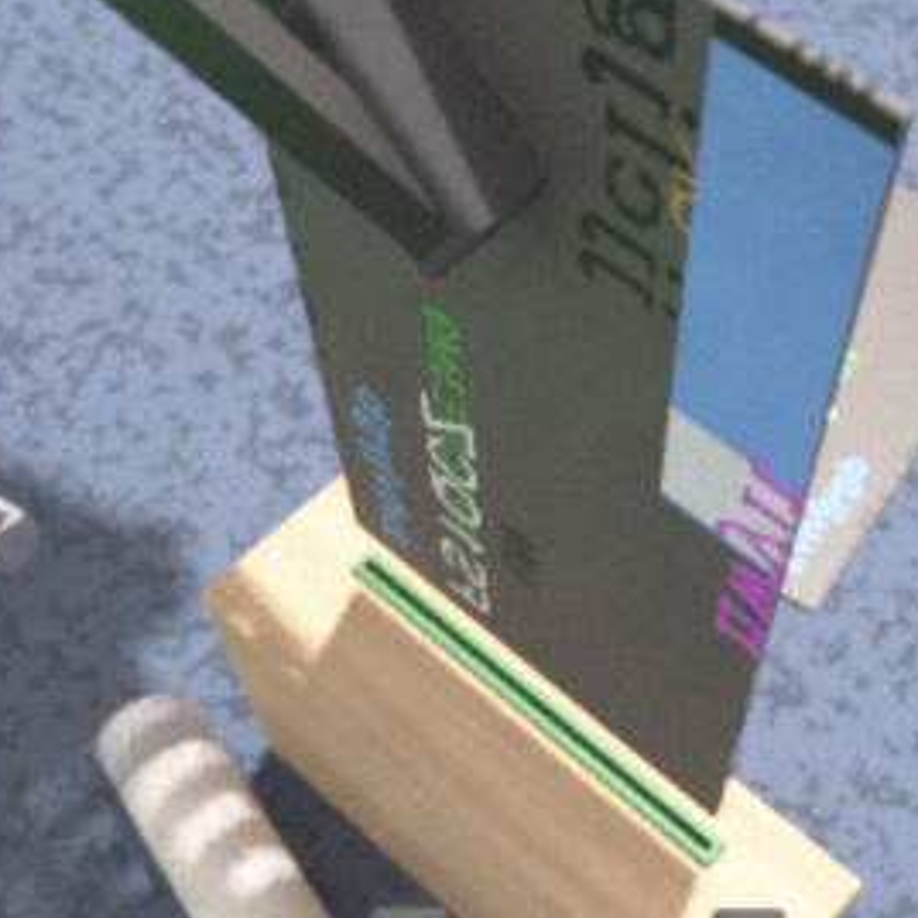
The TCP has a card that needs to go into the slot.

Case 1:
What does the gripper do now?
It's lined up and straight, so slide it straight in.
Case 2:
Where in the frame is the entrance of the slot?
[530, 698]
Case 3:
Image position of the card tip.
[528, 663]
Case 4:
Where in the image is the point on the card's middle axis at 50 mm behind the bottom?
[515, 343]
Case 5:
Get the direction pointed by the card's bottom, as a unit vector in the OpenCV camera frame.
[0.00, 0.39, 0.92]
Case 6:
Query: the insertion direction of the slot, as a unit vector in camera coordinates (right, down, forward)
[0.00, 0.39, 0.92]
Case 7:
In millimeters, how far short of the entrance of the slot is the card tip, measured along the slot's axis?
8 mm
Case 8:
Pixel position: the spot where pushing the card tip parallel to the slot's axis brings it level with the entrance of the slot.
[530, 698]
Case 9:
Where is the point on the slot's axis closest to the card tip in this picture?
[528, 663]
